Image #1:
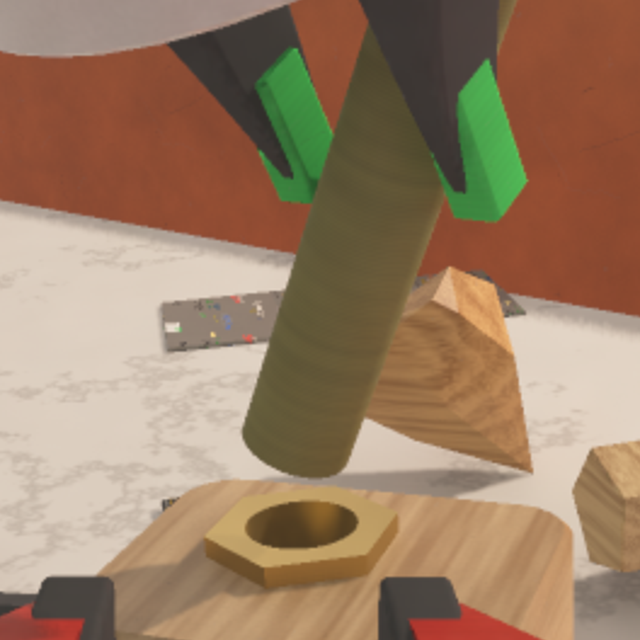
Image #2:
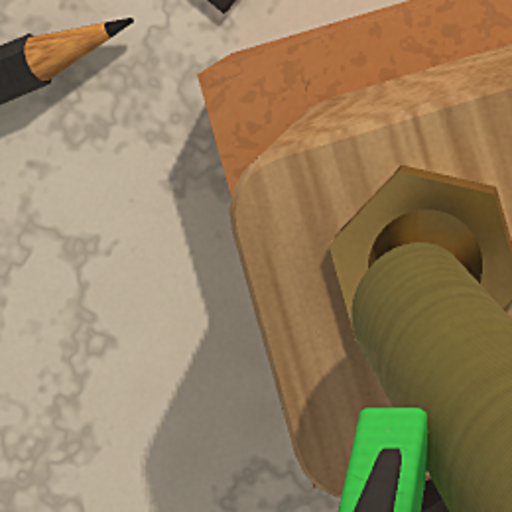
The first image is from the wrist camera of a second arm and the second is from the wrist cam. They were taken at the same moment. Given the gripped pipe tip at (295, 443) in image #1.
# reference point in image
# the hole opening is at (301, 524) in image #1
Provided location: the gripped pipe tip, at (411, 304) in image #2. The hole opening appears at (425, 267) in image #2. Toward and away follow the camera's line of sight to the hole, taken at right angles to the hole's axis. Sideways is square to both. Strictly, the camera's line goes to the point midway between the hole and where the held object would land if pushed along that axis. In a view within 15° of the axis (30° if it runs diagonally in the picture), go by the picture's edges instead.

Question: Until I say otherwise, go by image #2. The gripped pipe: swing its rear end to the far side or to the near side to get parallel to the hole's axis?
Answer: far side

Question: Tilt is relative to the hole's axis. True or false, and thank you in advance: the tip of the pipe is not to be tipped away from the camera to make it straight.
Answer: True

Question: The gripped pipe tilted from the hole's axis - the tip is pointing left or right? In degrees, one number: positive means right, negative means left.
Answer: -21

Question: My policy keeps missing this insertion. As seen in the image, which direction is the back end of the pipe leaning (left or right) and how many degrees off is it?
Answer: Right, 21 degrees

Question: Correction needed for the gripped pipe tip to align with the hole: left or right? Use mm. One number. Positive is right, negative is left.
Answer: 0.0
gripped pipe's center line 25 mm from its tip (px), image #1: (342, 304)
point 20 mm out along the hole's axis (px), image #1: (292, 403)
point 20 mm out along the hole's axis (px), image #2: (403, 324)
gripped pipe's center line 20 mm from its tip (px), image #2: (450, 358)
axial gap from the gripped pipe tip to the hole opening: 13.4 mm
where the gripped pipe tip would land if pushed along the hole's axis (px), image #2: (425, 267)
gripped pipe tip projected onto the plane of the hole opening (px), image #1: (301, 524)
